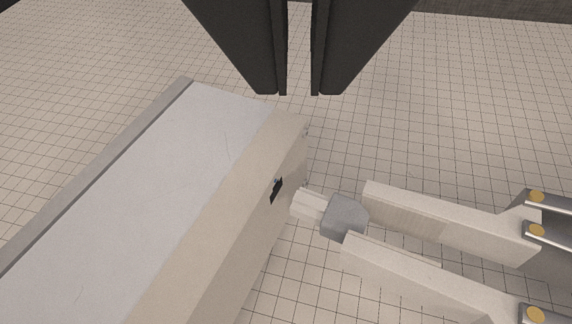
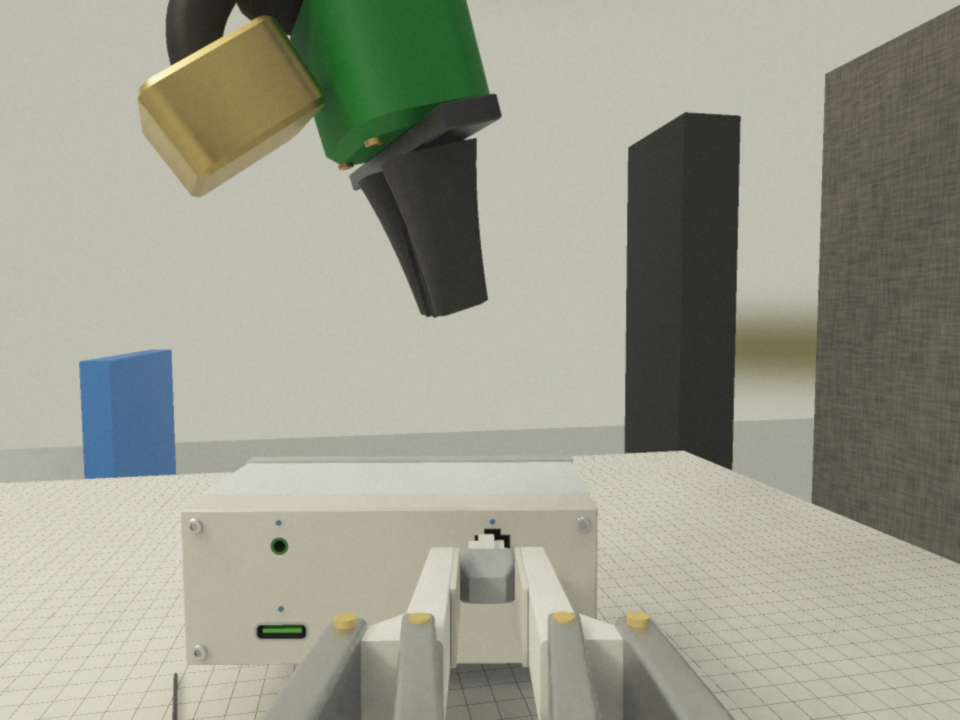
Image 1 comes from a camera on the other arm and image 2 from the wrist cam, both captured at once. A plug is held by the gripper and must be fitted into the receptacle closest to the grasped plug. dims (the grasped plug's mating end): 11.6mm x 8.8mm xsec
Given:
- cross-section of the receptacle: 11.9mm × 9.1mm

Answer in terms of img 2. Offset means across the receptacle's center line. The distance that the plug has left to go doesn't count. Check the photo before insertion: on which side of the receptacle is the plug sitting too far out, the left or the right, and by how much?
The left, 2.3 mm

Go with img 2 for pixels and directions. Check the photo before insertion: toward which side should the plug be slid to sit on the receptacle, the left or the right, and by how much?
The right, 2.3 mm

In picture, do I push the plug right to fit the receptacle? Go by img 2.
Yes

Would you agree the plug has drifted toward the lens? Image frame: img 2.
Yes

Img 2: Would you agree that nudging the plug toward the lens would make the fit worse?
Yes
